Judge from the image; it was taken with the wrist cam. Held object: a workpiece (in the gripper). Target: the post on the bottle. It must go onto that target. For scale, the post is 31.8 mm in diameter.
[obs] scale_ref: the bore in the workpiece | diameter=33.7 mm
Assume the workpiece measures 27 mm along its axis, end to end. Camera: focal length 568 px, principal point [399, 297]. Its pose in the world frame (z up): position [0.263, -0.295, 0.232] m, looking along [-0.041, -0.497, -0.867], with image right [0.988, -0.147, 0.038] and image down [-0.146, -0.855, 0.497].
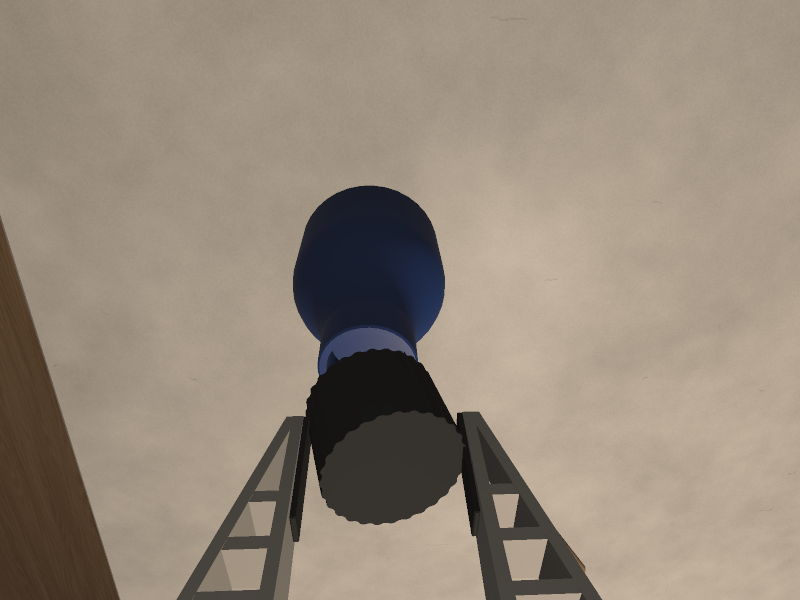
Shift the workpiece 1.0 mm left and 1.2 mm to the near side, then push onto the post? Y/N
No. That move goes the wrong way. Tilt the workpiece's rear end 13° left, pivoting on its leading end. Move the workpiece 1.0 mm left and 1.2 mm to the far side. Then push it straight on.
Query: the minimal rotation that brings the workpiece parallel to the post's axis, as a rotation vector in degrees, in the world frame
[-1, -13, 0]
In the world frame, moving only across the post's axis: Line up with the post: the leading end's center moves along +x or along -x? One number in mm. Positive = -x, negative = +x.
1.2
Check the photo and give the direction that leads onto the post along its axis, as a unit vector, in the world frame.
[0.00, 0.00, -1.00]
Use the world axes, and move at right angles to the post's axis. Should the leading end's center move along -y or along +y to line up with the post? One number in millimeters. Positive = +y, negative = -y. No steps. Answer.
-1.0
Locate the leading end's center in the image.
[370, 403]
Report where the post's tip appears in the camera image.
[368, 368]
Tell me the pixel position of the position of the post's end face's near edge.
[368, 327]
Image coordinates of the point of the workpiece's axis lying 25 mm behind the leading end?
[393, 465]
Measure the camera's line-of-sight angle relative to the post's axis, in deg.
37°
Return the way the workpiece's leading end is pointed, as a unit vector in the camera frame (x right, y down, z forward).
[-0.26, -0.47, 0.84]
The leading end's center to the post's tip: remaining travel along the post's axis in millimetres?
18.0 mm
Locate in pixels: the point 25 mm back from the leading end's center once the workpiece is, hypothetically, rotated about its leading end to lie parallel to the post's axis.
[370, 469]
